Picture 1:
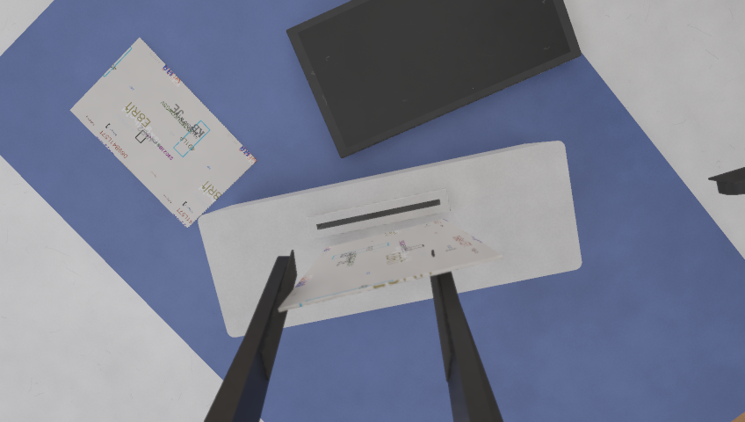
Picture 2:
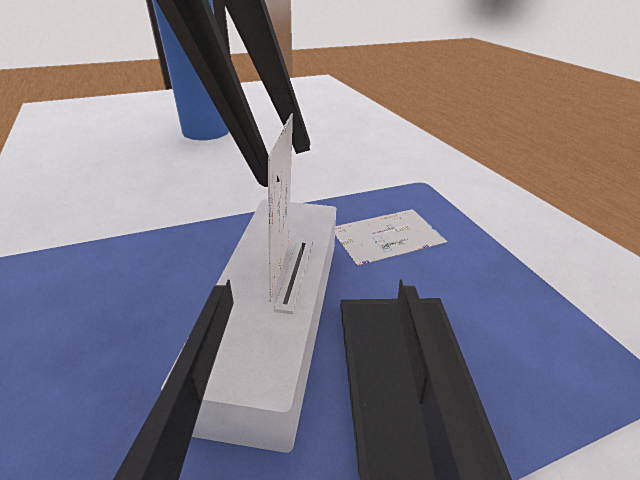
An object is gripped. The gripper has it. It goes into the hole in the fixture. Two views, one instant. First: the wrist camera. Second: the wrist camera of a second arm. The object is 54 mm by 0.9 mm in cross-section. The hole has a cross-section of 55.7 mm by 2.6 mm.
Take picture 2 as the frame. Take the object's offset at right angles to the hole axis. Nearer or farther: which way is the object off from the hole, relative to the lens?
Farther

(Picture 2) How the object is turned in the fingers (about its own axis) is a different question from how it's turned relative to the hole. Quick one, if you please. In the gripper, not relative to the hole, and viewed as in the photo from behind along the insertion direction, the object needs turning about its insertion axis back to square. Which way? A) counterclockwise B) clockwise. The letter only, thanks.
B

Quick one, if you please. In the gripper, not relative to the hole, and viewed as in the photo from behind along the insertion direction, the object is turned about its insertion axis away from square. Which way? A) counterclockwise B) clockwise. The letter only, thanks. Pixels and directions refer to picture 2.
A

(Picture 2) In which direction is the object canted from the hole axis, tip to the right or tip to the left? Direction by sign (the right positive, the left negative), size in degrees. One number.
-3

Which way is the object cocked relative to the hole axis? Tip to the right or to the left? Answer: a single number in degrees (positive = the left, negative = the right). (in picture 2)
3

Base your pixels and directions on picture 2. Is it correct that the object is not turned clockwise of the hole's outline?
Yes

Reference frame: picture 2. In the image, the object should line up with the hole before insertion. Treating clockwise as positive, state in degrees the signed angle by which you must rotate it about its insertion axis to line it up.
+2°
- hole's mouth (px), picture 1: [378, 214]
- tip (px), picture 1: [385, 234]
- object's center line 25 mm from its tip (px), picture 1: [386, 243]
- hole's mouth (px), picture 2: [295, 270]
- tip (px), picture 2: [280, 269]
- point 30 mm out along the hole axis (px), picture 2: [294, 230]
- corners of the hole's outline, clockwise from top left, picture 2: [302, 242], [306, 243], [287, 304], [282, 303]
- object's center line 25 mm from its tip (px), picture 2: [280, 236]
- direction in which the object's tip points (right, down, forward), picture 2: [-0.08, 0.78, 0.62]
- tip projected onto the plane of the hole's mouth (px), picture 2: [280, 270]
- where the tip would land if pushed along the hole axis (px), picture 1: [385, 234]
